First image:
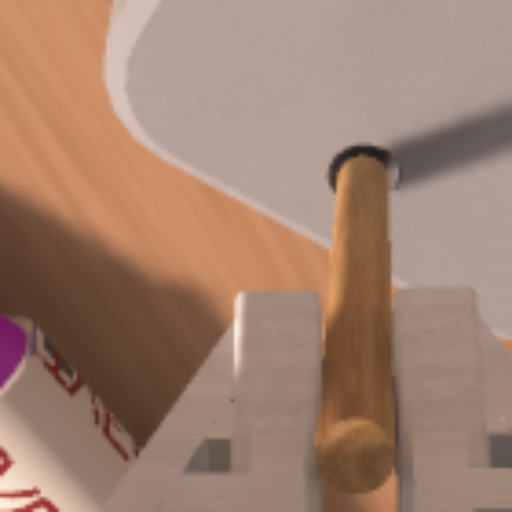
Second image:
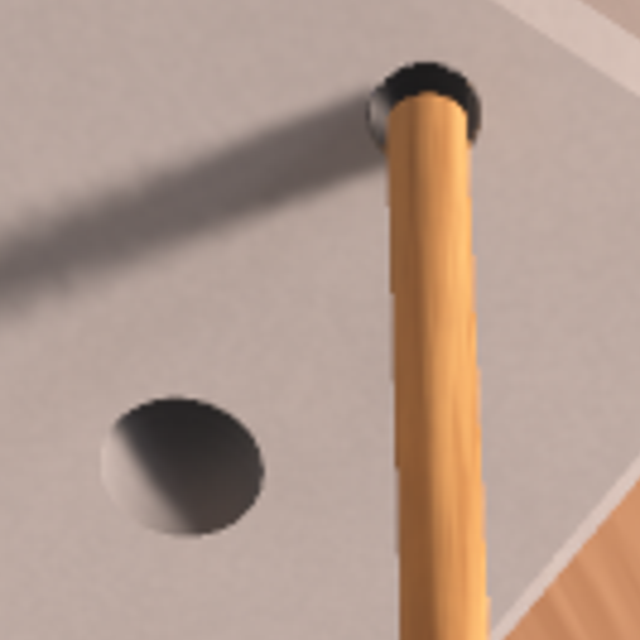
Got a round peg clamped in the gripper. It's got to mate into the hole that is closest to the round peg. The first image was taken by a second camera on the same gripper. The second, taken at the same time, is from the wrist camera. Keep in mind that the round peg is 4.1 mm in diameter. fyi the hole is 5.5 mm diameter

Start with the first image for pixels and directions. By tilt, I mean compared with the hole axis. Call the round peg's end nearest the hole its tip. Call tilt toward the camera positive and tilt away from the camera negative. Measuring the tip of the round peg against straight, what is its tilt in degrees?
-20°
